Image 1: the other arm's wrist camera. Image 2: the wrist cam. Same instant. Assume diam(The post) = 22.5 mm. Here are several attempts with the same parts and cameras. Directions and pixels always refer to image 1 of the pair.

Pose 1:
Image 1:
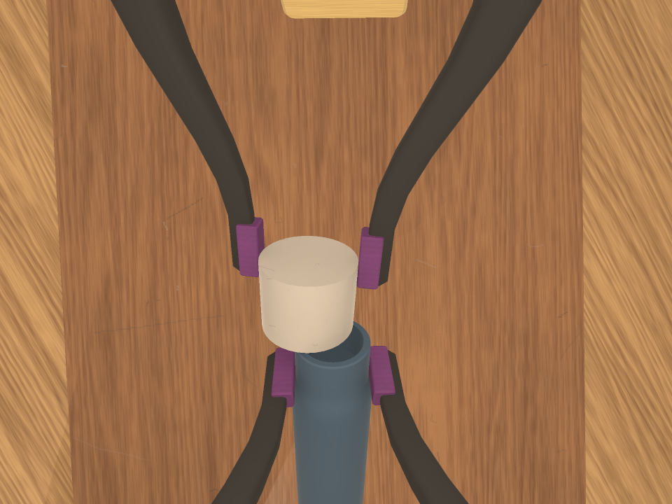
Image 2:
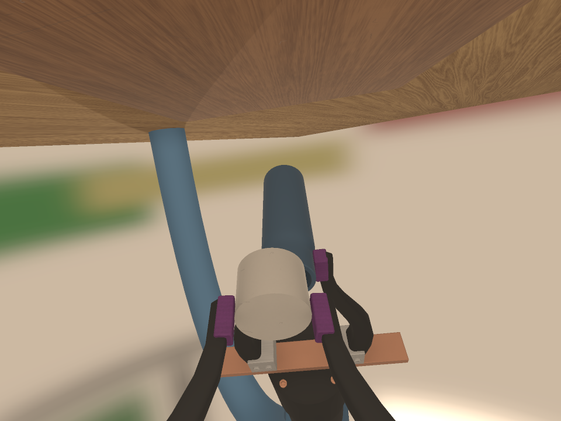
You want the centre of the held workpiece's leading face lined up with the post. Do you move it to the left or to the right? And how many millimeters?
Right, 7.3 mm
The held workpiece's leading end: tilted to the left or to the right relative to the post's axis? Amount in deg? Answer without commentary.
Left, 2 deg
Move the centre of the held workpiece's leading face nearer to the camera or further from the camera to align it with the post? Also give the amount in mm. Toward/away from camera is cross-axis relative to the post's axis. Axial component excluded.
Nearer, 7.6 mm
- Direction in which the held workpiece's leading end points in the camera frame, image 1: [-0.04, 0.87, 0.48]

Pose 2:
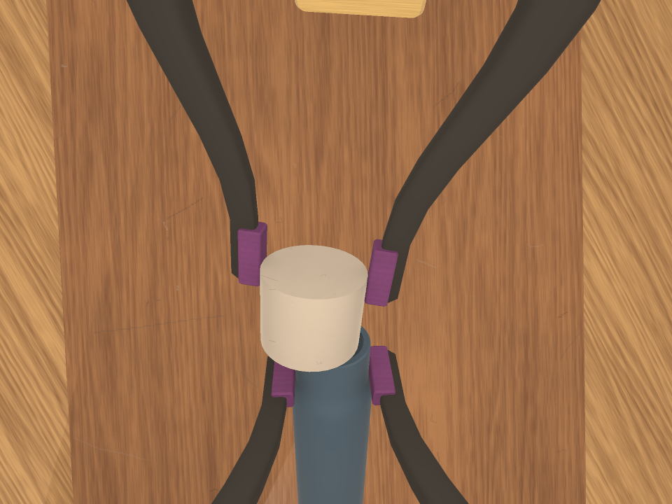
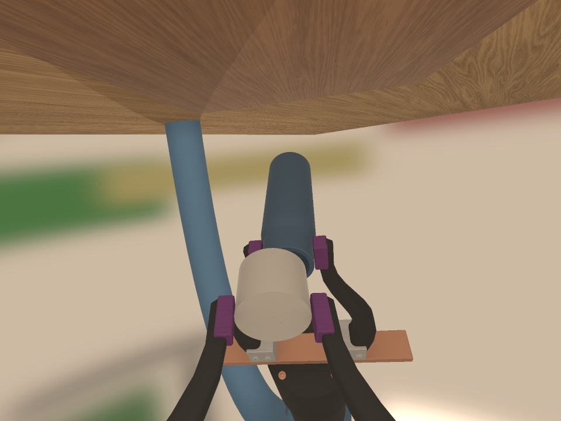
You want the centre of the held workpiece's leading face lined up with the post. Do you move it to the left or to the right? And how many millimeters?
Right, 6.5 mm
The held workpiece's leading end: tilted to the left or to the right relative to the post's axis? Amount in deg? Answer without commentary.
Left, 4 deg
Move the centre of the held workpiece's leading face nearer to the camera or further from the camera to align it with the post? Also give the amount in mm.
Further, 1.2 mm
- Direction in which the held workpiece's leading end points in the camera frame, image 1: [-0.07, 0.89, 0.45]
